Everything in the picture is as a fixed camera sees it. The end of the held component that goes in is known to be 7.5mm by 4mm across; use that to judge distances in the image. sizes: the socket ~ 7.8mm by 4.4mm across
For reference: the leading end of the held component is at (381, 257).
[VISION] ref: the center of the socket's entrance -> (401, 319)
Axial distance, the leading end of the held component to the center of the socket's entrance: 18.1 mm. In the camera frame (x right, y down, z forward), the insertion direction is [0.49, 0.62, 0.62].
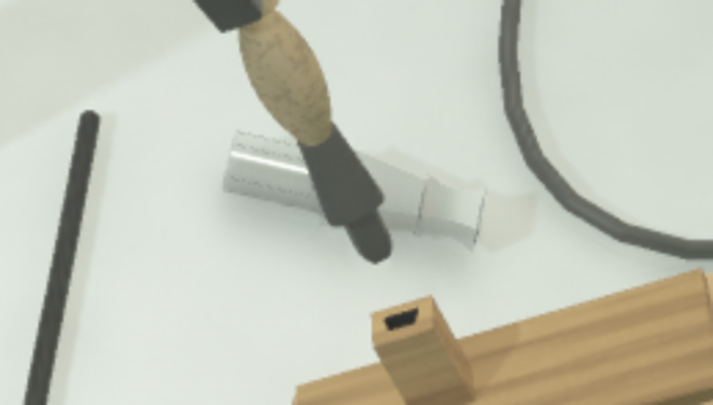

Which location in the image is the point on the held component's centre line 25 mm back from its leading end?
(336, 172)
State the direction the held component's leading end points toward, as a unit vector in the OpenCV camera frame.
[0.47, 0.64, 0.61]
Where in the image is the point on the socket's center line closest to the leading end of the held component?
(369, 263)
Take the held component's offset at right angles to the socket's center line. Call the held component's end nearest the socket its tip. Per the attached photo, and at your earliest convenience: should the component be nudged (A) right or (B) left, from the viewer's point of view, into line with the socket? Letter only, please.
B
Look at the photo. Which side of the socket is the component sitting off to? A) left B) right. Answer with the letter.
B
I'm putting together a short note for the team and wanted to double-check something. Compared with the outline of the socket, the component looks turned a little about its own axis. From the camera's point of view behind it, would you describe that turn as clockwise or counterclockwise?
Counterclockwise
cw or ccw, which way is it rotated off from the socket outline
ccw
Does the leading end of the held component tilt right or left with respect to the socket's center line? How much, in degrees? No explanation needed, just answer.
1.5° left
